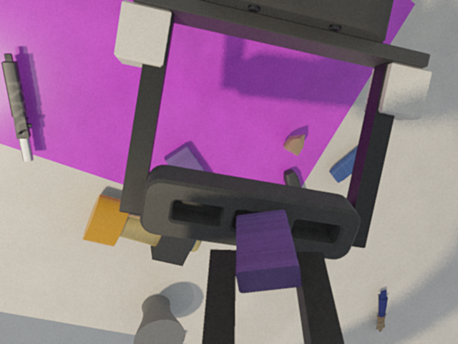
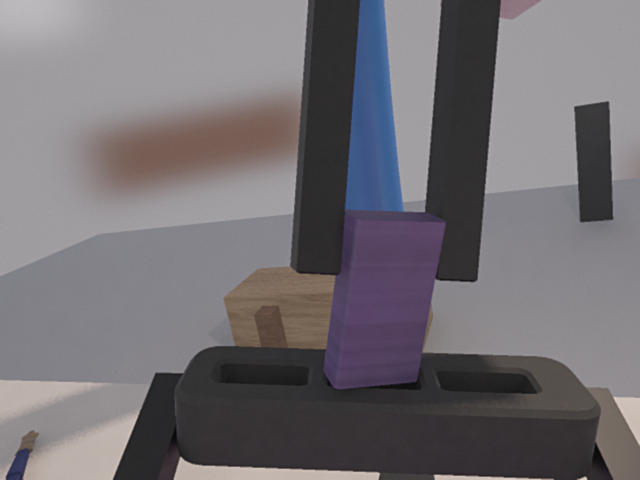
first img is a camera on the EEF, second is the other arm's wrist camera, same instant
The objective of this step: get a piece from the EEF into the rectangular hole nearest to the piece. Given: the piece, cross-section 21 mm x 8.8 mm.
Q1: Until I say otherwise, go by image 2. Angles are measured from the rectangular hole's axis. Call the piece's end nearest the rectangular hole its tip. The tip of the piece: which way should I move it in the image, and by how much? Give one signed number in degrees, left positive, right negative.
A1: -5.2°
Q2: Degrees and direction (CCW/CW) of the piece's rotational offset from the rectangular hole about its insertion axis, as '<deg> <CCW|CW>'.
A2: 21.1 CCW
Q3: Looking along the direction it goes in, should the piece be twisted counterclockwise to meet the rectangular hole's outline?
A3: No.
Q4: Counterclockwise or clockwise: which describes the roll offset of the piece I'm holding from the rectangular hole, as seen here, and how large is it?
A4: Counterclockwise, 21.1°.
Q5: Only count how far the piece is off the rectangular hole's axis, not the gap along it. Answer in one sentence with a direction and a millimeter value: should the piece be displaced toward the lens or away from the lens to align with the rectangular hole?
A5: It should be displaced 2.1 mm away from the lens.
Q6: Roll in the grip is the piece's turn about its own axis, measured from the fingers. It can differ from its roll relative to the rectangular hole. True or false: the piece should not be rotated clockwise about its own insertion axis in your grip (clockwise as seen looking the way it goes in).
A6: False
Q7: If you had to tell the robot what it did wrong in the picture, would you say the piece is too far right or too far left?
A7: I'd say it's too far left.
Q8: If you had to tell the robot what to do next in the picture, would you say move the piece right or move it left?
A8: I'd say move it right.
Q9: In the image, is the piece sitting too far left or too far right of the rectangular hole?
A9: Left
